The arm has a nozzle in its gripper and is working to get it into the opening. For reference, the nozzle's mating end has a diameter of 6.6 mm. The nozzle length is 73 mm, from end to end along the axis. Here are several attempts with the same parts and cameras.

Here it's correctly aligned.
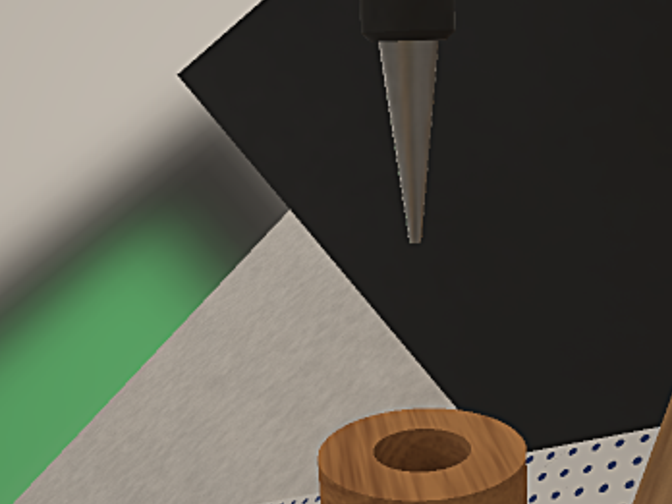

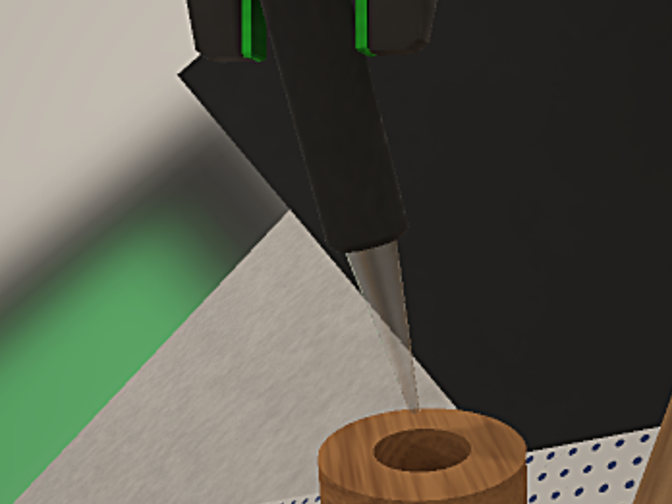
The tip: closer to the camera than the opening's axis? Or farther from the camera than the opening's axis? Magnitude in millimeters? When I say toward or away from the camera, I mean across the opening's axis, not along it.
Farther, 5.6 mm
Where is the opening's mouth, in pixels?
[422, 449]
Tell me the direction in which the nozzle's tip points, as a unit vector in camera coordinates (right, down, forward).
[0.24, 0.95, 0.19]

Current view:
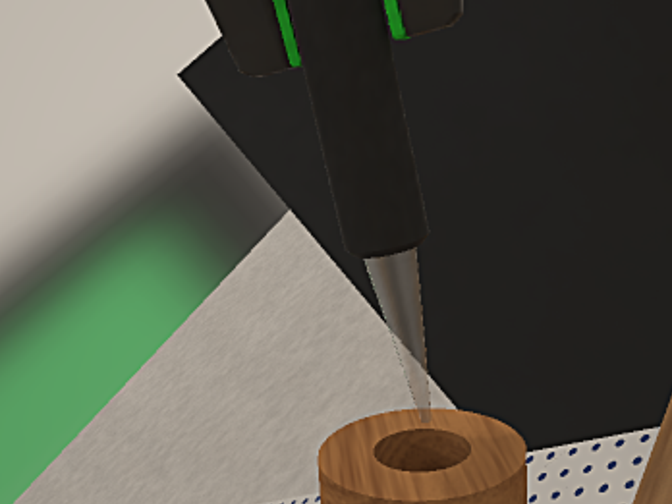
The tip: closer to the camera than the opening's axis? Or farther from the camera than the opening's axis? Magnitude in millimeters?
Farther, 3.2 mm
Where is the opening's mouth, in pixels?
[422, 449]
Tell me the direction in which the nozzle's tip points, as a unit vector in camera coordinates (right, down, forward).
[0.20, 0.96, 0.22]

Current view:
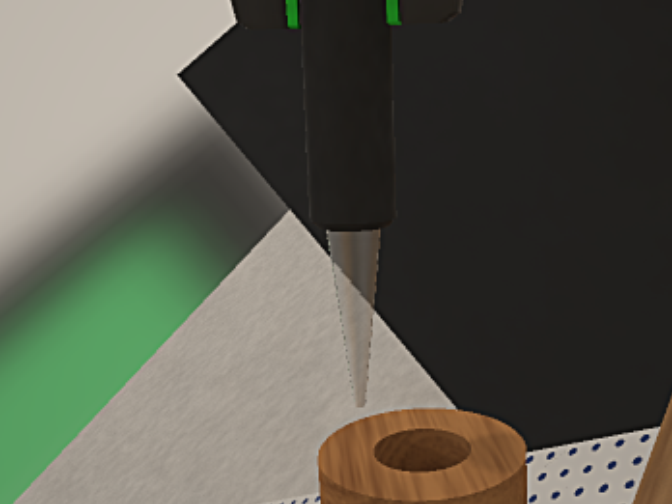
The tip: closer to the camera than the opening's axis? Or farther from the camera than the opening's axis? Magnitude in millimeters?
Farther, 3.1 mm
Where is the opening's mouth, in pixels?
[422, 449]
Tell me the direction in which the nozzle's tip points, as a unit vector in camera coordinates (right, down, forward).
[0.02, 0.98, 0.19]

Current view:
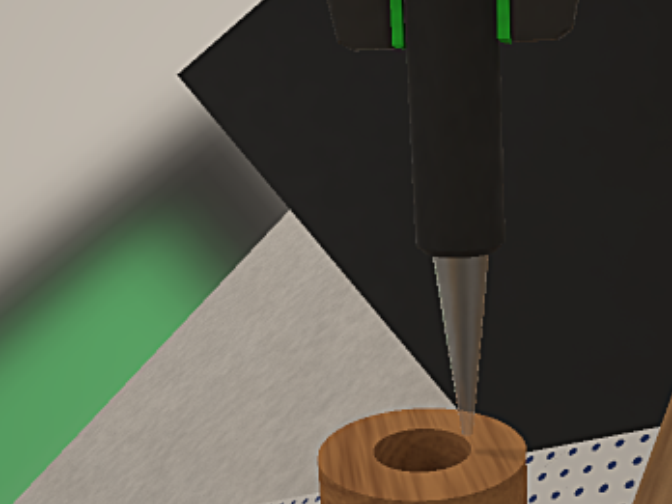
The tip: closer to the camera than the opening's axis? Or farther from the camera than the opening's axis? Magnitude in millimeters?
Closer, 0.6 mm
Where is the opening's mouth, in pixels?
[422, 449]
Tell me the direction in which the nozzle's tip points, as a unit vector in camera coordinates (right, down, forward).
[0.04, 0.98, 0.20]

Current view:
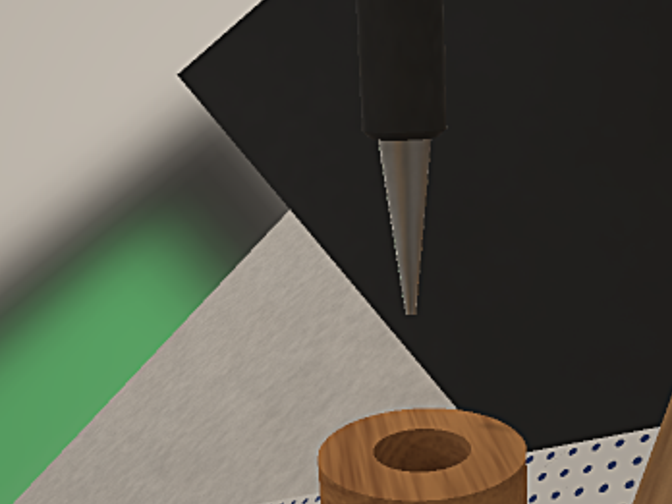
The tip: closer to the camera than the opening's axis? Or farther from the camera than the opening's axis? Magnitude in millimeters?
Farther, 9.0 mm
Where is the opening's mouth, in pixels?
[422, 449]
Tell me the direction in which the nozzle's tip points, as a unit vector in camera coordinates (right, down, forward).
[0.03, 0.97, 0.23]

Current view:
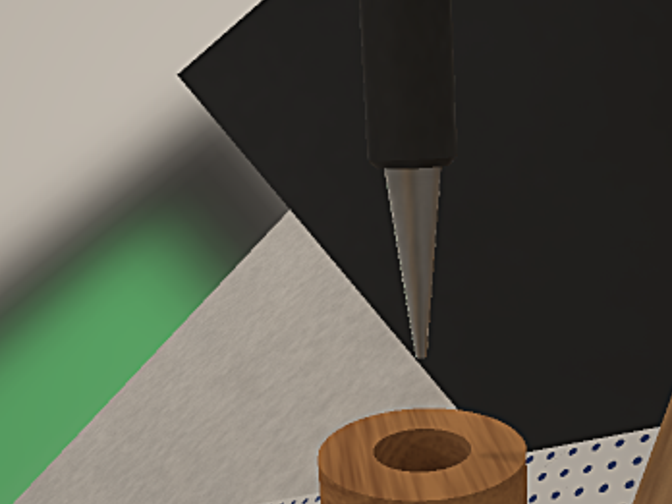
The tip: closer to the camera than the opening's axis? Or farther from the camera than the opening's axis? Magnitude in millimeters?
0.0 mm
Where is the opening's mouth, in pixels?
[422, 449]
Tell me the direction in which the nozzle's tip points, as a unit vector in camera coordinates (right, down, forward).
[0.04, 0.99, 0.15]

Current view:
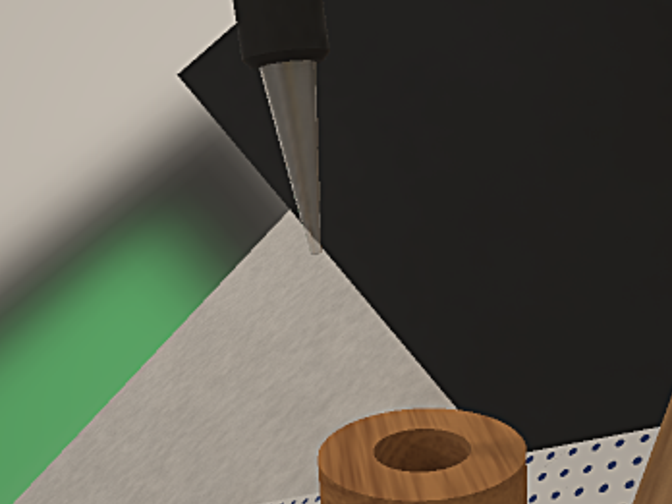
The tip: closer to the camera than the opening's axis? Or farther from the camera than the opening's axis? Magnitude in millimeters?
Farther, 5.2 mm
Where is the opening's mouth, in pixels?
[422, 449]
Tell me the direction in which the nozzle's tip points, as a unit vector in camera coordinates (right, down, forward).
[0.13, 0.98, 0.11]
